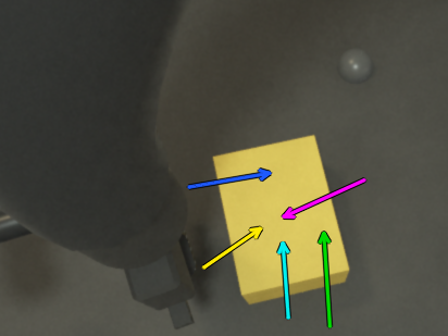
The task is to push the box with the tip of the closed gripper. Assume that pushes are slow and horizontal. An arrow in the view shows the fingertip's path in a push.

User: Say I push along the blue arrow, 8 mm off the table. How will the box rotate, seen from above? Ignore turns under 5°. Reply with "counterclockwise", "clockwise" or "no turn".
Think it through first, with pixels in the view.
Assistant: The push goes from (189, 187) to (269, 173).
In the view, it goes mostly right.
The center of mass is at (281, 221). Projected to the push's height, it's at (282, 227).
The push's line passes above the center of mass.
Pushing right, above the center of mass, turns it clockwise.
Answer: clockwise
